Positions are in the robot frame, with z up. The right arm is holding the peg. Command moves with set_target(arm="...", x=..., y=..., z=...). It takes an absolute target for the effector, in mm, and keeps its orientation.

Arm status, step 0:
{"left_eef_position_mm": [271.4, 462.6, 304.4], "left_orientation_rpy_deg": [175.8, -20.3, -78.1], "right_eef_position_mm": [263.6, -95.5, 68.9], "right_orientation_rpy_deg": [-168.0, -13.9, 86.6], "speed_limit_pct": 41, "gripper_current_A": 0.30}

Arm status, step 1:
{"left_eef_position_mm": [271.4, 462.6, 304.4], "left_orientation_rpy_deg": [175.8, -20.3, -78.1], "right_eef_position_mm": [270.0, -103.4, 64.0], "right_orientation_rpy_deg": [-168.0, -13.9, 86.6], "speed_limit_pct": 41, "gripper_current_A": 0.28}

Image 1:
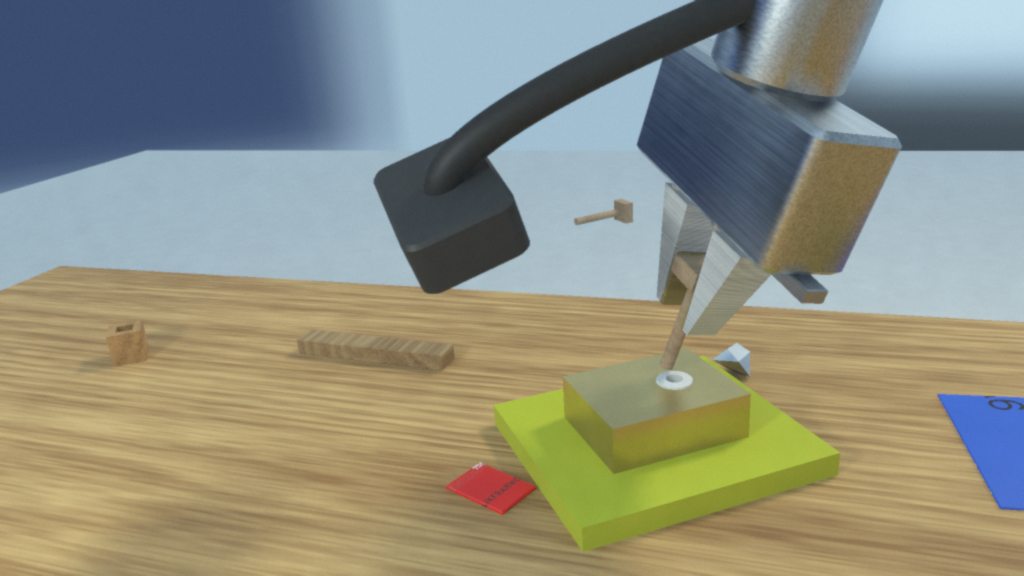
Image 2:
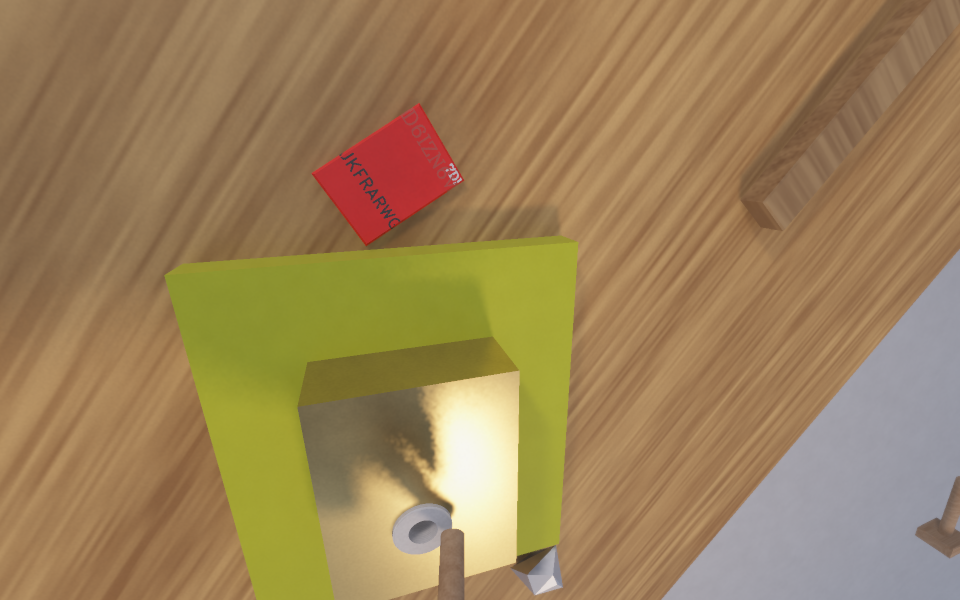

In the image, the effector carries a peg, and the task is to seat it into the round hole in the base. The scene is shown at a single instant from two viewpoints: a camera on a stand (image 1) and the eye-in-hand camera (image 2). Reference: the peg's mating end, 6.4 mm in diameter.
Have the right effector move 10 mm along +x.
set_target(arm="right", x=280.0, y=-103.4, z=64.0)
